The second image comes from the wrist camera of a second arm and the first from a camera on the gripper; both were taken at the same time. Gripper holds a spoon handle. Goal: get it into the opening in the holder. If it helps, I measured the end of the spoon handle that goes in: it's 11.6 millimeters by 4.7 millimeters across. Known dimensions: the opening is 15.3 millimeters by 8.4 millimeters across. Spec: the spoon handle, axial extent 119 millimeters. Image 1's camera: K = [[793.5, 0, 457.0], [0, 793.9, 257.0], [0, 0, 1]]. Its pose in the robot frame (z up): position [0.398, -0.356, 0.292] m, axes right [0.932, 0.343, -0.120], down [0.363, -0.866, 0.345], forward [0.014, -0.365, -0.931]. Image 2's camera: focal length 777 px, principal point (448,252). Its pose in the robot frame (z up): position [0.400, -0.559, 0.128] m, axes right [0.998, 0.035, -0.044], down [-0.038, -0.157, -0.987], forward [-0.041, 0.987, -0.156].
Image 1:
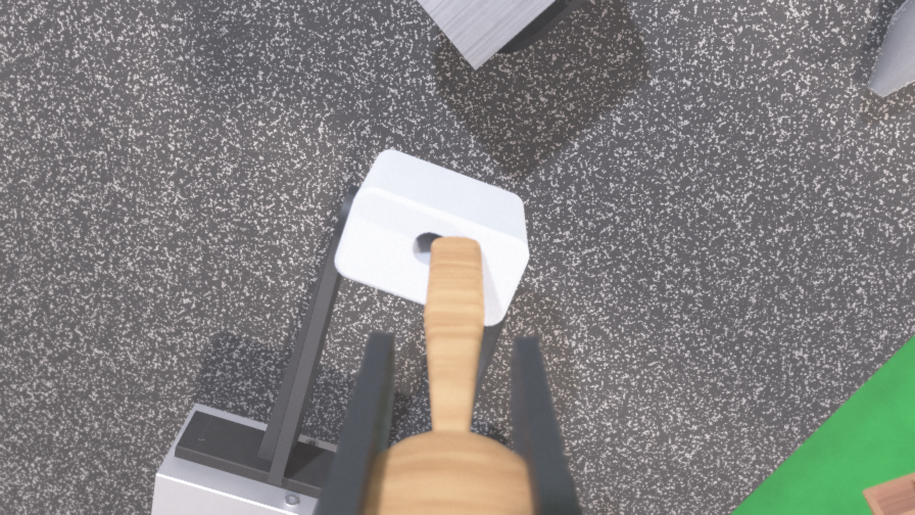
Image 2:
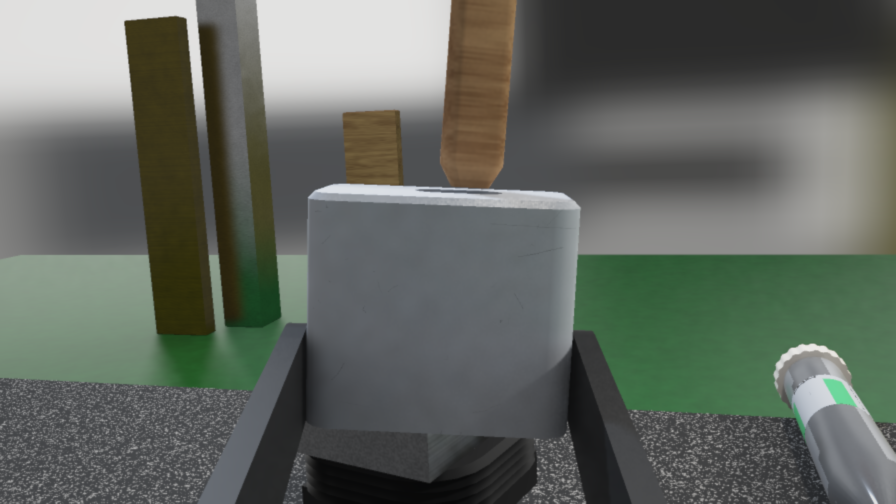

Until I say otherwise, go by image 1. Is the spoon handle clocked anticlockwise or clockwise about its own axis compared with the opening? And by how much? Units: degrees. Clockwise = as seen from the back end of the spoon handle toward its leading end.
Anticlockwise, 19°

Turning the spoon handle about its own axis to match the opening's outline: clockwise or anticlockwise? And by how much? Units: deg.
Clockwise, 19°

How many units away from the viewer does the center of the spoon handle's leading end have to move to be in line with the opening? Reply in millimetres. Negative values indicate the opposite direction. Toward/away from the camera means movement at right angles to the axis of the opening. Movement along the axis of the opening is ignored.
3.7

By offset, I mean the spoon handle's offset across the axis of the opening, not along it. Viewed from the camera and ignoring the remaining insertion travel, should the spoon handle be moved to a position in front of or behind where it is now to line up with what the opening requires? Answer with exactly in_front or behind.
behind

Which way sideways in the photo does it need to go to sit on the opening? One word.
left

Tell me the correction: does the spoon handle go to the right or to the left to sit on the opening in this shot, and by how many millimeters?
To the left, 2.7 millimeters

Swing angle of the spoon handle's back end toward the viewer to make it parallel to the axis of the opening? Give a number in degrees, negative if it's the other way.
0

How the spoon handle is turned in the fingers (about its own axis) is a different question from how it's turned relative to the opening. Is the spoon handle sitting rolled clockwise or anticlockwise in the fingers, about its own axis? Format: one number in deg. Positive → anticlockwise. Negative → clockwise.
0
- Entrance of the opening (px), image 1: (443,253)
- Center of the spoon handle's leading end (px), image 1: (456,241)
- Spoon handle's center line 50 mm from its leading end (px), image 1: (453,342)
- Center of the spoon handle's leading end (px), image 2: (469,187)
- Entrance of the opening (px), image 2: (458,191)
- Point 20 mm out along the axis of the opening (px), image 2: (463,73)
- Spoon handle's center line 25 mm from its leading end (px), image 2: (480,43)
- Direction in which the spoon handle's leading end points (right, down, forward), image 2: [-0.07, 0.99, 0.15]
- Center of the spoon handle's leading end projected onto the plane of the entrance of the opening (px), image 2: (469,190)
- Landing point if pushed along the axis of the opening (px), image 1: (456,241)
